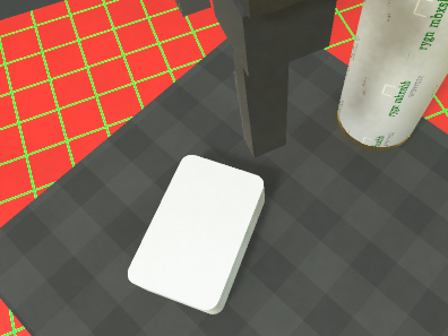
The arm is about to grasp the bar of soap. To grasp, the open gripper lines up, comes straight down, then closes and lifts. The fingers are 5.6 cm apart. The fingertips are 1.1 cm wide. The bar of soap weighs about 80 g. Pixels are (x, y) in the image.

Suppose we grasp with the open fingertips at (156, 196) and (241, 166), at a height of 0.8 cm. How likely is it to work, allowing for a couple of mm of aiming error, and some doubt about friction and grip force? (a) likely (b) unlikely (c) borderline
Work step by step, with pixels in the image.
Way in: clear.
The fingers overlap it by 1.6 cm from their tips.
They meet a corner or a slope.
That's too steep for friction to hold.
Answer: b
